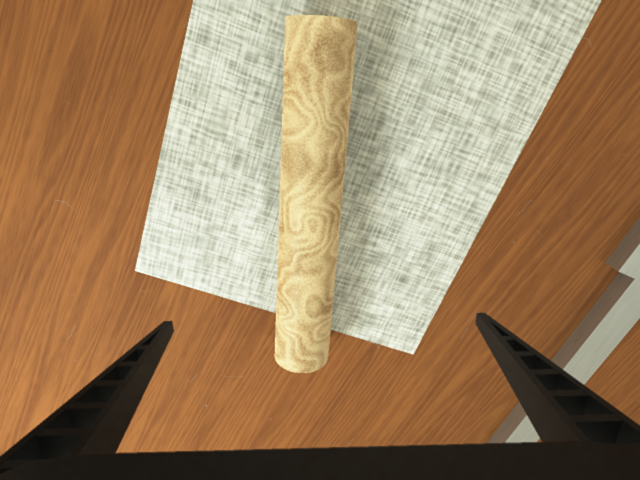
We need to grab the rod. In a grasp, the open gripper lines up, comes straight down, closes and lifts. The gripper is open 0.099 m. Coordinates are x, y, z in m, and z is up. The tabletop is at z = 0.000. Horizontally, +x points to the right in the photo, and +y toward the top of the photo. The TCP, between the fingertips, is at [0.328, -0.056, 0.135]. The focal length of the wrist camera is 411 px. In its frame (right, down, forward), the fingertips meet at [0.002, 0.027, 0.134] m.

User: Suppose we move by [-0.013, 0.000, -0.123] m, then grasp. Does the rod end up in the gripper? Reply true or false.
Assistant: true

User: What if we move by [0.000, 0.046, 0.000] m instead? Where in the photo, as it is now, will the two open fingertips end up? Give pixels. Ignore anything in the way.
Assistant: [151, 187] and [498, 178]

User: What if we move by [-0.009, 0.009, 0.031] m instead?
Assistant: [91, 366] and [489, 355]
